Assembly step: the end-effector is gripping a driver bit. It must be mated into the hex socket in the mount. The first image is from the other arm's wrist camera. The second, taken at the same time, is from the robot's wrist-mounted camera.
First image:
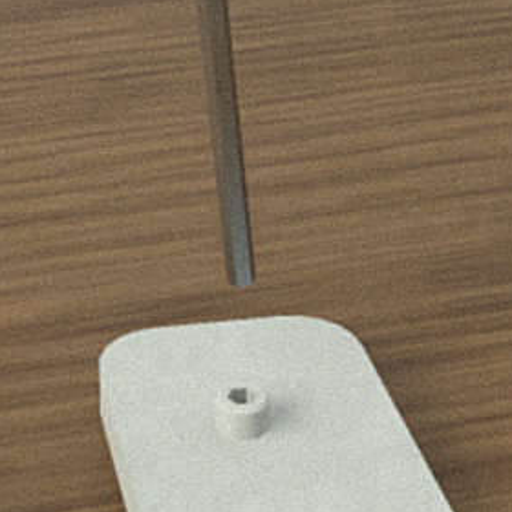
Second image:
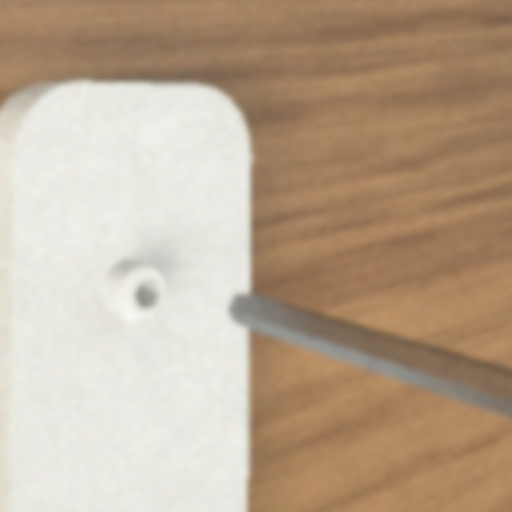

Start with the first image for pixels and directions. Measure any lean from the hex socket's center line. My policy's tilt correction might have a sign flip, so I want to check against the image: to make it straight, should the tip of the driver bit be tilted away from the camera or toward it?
The tip should be tilted toward the camera.
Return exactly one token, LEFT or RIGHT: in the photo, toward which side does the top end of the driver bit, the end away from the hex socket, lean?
LEFT
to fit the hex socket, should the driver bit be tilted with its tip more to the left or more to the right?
left
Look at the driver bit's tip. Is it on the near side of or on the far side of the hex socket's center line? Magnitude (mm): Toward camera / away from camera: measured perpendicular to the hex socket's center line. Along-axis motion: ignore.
1.1 mm to the far side
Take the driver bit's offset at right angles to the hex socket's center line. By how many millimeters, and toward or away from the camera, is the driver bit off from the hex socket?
1.1 mm away from the camera.
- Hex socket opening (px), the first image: [242, 396]
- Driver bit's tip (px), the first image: [241, 281]
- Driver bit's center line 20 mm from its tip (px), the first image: [224, 120]
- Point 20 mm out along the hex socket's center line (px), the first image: [244, 241]
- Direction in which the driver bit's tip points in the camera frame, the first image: [0.14, 0.89, 0.42]
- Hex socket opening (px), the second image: [147, 293]
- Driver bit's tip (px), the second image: [240, 307]
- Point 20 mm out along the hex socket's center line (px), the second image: [282, 330]
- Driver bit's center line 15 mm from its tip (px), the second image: [350, 342]
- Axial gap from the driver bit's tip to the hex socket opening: 14.4 mm
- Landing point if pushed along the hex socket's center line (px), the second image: [147, 283]
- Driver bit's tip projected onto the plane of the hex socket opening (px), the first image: [240, 390]
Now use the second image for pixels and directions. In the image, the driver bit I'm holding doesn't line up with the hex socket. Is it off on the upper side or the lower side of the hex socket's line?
upper
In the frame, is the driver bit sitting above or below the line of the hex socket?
Above
